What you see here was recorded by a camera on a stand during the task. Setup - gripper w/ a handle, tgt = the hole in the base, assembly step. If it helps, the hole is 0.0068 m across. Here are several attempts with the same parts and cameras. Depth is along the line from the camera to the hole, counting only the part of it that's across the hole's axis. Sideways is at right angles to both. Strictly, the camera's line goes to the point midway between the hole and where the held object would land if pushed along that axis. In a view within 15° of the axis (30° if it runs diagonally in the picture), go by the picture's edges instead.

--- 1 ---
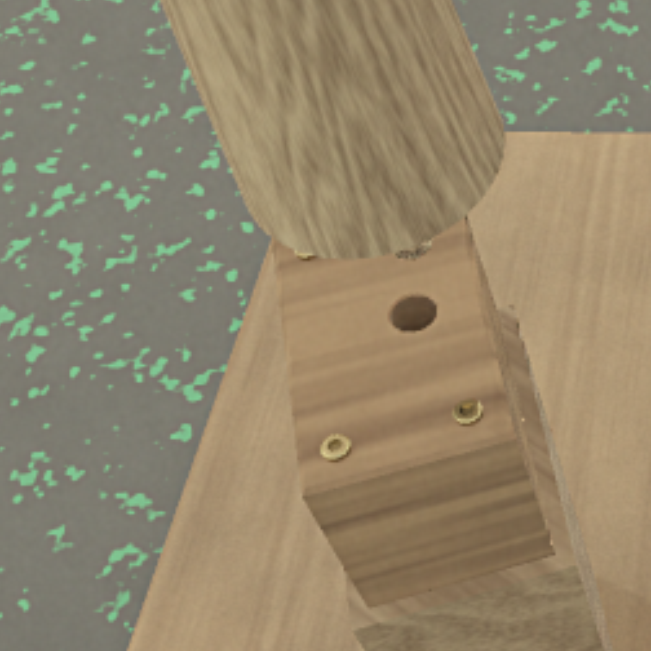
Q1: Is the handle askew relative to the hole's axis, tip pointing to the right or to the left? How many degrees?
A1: right, 2°
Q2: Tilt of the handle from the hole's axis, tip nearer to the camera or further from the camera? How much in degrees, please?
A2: further, 2°
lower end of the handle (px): [411, 244]
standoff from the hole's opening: 14.7 mm

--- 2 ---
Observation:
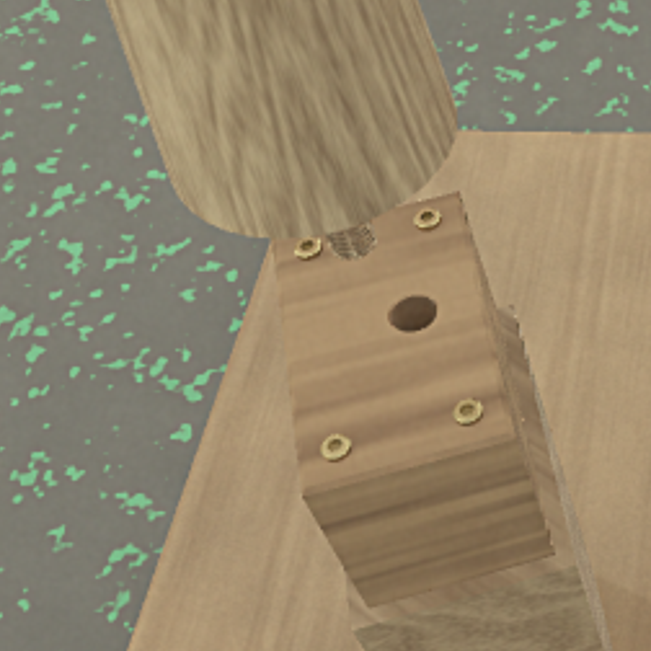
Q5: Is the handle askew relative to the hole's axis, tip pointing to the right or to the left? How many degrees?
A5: left, 2°
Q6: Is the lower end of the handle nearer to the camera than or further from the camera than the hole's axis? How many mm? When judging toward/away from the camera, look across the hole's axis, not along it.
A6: nearer, 7.9 mm
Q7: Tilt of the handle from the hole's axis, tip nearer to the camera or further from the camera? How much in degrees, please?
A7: nearer, 2°
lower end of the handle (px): [354, 244]
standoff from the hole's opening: 25.9 mm

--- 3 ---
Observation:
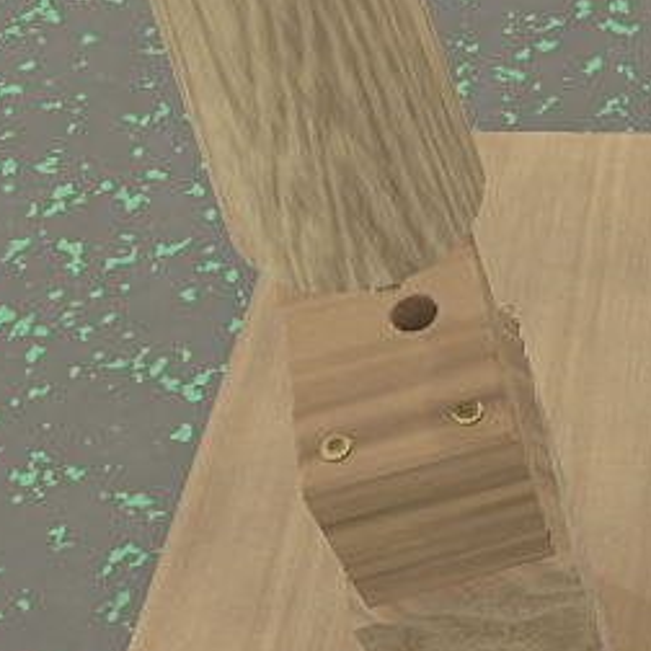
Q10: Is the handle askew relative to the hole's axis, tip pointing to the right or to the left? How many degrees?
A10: left, 2°
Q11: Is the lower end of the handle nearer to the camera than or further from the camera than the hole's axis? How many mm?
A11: further, 1.3 mm
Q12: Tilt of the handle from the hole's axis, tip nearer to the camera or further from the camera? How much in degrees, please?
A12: further, 3°
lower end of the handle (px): [386, 278]
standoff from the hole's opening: 7.7 mm

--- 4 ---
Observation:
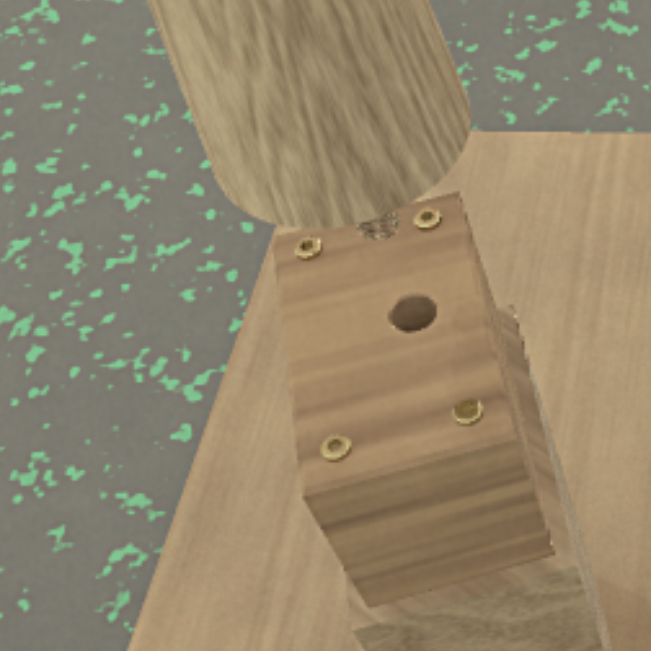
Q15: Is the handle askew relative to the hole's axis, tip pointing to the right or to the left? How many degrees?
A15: 0°
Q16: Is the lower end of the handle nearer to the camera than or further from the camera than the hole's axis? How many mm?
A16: further, 5.7 mm
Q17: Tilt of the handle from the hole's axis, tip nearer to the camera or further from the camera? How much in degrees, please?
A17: 0°
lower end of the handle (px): [379, 225]
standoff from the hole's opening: 13.4 mm

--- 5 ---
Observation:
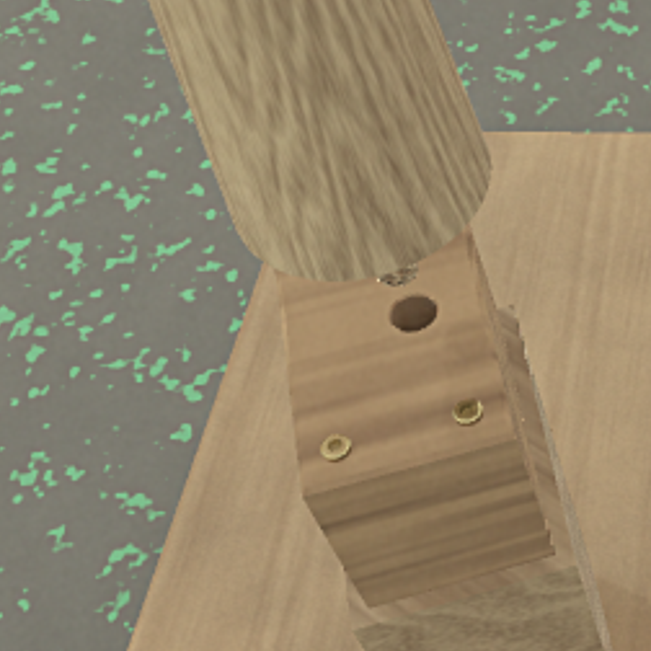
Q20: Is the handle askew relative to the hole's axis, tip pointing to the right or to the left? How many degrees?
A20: 0°
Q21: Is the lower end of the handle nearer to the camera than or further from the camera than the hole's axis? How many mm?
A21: nearer, 0.3 mm
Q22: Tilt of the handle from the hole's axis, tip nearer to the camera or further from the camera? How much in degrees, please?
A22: 0°
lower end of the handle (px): [398, 272]
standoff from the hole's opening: 9.7 mm

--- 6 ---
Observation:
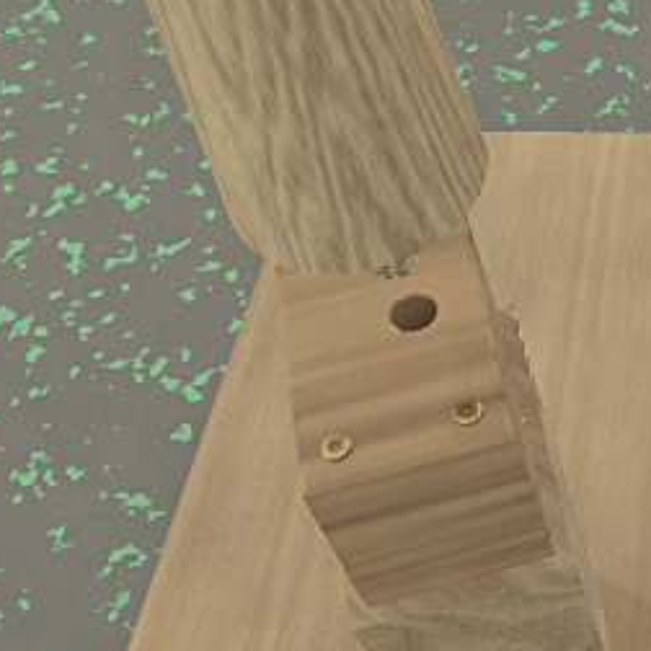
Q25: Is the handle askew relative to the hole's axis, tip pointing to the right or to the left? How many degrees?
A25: 0°
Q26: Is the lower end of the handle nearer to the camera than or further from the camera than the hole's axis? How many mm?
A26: 0.0 mm
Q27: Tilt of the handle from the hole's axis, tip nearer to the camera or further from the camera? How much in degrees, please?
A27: 0°
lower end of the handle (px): [395, 266]
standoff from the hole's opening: 10.8 mm

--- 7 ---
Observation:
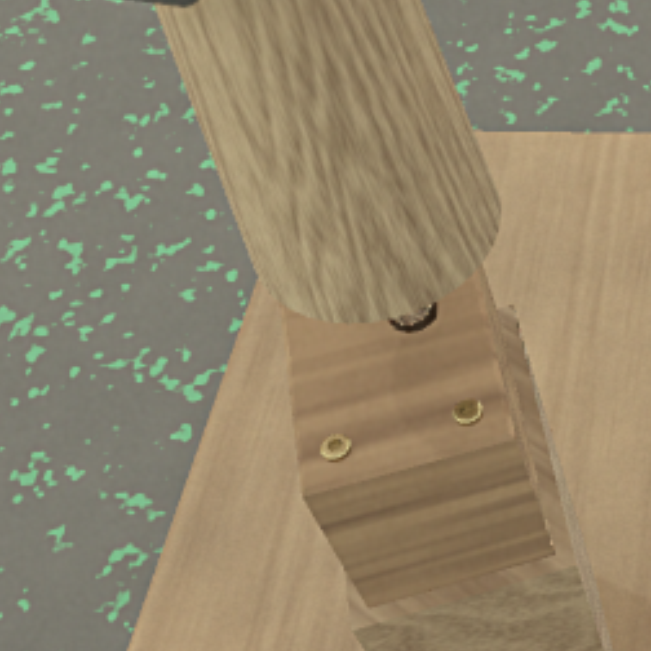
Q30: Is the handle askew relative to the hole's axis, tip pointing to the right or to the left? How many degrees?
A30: 0°
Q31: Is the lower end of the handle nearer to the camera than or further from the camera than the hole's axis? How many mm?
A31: further, 0.2 mm
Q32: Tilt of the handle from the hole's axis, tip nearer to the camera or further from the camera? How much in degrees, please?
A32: 0°
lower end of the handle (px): [410, 309]
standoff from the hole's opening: 0.6 mm

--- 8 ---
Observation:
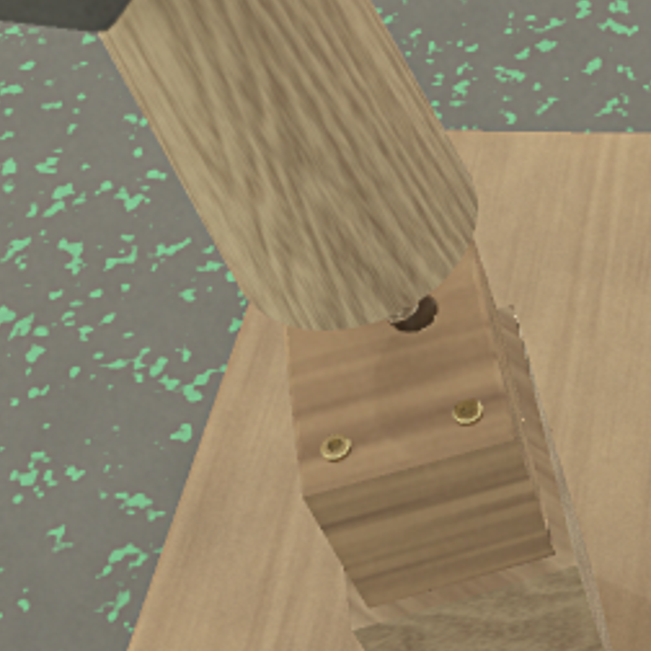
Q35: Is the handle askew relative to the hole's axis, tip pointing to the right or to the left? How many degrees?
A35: right, 5°
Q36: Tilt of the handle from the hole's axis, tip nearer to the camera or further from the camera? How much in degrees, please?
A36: further, 1°
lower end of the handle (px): [399, 305]
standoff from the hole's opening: 1.8 mm
